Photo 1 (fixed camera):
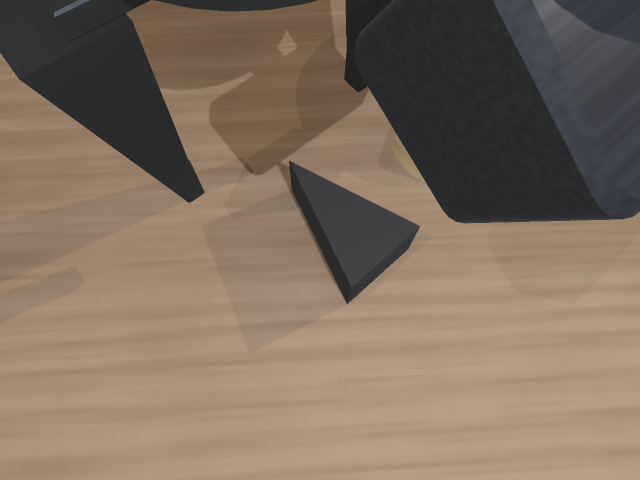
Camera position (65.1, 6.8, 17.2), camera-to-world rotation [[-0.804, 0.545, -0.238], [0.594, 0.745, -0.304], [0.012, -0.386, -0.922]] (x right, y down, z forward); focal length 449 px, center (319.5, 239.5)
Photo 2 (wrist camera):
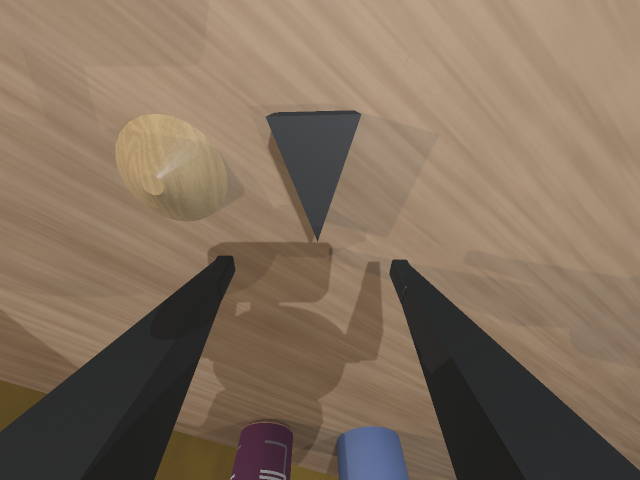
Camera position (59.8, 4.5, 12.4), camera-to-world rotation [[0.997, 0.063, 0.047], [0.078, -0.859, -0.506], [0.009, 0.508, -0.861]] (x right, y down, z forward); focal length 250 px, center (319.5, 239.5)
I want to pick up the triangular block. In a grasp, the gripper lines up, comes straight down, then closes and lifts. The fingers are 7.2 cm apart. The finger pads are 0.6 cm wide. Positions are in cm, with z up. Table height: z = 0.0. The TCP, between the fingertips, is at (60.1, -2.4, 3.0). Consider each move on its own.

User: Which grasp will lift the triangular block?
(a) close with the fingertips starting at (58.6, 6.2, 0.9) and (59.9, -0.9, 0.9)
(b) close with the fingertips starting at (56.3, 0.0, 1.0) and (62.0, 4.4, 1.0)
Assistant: (b)

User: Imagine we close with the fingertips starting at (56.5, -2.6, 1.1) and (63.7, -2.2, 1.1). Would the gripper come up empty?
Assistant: Yes

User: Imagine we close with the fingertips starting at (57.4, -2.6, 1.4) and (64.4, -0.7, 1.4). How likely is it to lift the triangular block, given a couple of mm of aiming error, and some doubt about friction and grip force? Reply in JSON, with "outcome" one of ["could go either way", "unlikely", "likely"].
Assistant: {"outcome": "could go either way"}

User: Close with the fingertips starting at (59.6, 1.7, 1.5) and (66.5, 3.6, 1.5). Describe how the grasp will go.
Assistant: A finger hits the triangular block on the way in.

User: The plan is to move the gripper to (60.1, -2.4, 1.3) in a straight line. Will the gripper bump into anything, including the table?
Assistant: No

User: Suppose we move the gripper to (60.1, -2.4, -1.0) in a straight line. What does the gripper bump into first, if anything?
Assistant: The table

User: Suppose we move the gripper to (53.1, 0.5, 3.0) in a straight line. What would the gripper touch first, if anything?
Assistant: Nothing

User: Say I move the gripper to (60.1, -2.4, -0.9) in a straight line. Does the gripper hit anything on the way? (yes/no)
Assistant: yes

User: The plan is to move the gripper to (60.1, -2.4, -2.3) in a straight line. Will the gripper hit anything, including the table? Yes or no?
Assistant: Yes
